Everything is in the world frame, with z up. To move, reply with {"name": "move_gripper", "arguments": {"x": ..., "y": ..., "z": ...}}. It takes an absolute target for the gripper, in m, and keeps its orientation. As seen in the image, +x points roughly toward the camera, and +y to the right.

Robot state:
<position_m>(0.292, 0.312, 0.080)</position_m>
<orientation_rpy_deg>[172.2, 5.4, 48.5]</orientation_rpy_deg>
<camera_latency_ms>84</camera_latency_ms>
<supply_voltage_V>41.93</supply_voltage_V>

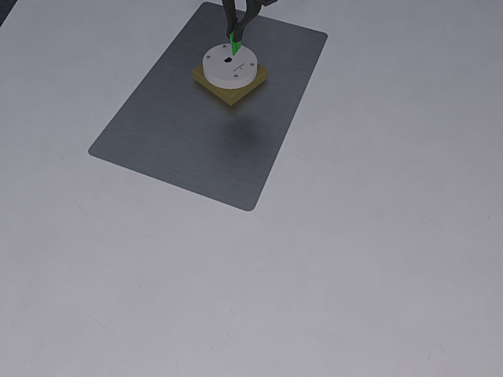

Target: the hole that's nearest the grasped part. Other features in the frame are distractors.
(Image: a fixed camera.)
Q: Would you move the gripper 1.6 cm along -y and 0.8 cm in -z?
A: {"name": "move_gripper", "arguments": {"x": 0.292, "y": 0.296, "z": 0.072}}
